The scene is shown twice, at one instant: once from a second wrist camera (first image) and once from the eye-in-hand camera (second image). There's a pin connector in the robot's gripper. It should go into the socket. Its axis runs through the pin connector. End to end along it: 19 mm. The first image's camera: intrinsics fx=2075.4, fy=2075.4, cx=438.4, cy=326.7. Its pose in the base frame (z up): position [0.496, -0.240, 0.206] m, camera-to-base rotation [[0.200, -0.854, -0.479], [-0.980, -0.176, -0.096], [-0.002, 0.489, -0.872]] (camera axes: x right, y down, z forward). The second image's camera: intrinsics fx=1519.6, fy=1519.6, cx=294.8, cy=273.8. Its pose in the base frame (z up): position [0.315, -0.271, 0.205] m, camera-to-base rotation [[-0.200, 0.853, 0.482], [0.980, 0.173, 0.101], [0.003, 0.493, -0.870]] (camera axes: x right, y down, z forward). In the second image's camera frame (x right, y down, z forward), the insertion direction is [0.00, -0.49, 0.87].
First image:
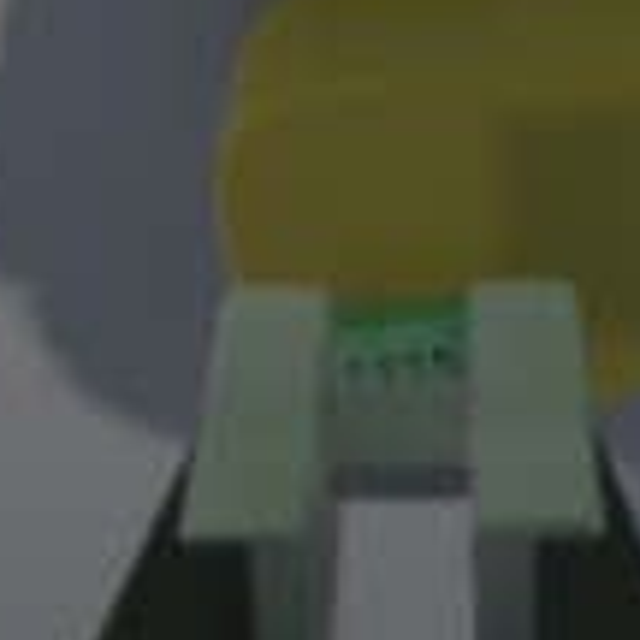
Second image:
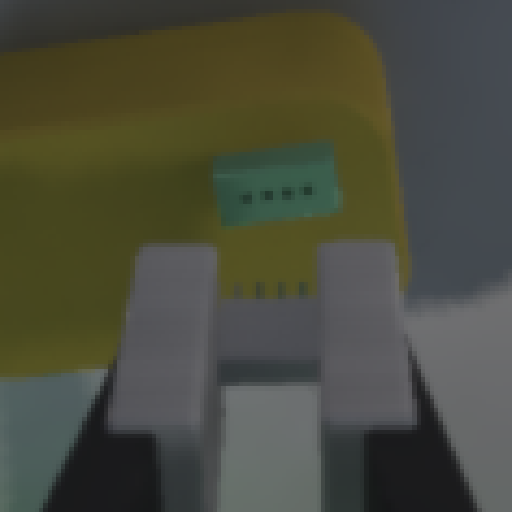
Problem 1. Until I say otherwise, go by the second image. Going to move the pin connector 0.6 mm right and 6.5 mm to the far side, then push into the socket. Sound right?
Not yet. That move goes the wrong way. Roll the pin connector 7.4° counterclockwise, as seen from its back end. Shift the pin connector 0.6 mm right and 6.5 mm to the near side. Then push it straight in.
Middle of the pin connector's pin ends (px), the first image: [405, 362]
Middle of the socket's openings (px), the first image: [399, 362]
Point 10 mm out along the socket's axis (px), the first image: [397, 417]
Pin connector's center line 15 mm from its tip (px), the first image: [402, 455]
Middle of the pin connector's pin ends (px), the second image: [270, 285]
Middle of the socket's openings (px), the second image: [276, 195]
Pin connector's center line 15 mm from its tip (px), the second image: [268, 352]
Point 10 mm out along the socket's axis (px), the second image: [276, 232]
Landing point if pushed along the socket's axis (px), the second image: [271, 241]
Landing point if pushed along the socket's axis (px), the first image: [407, 301]
